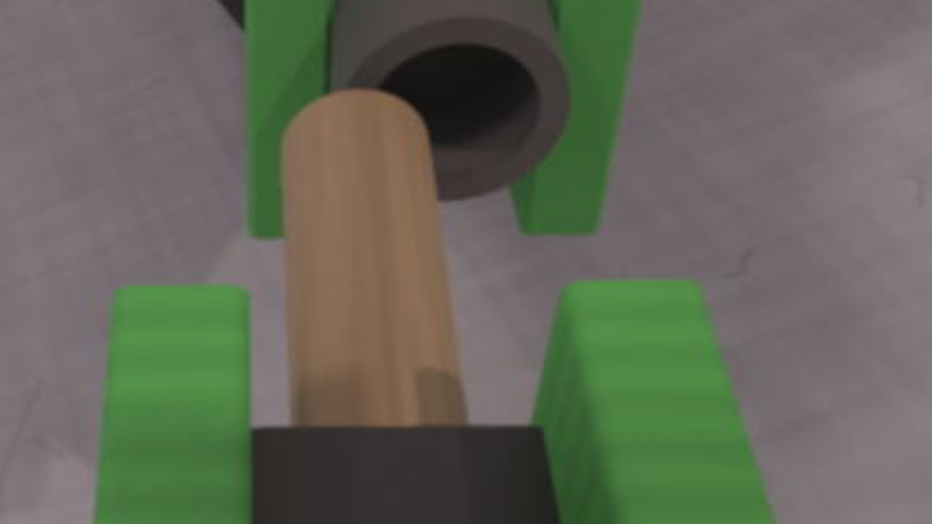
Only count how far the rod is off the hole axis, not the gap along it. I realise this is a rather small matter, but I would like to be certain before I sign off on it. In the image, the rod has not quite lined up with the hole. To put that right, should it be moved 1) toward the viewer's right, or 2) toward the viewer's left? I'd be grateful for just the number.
1
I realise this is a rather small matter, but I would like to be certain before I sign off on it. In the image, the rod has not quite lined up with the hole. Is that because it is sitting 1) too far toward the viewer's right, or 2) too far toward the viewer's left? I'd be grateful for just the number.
2
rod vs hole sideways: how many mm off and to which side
5.8 mm, left
